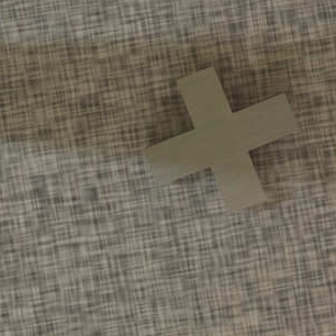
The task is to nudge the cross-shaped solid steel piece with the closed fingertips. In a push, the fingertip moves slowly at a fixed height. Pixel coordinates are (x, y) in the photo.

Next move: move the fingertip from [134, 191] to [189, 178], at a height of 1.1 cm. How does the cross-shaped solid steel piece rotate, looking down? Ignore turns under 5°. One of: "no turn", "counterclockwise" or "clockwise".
counterclockwise
